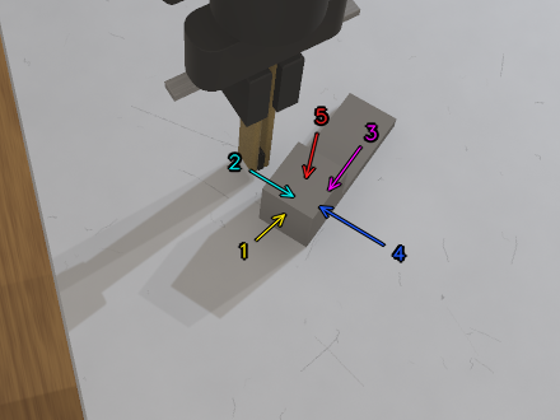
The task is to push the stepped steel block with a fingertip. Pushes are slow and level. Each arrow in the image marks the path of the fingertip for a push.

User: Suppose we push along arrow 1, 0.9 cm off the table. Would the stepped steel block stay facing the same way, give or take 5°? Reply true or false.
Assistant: true
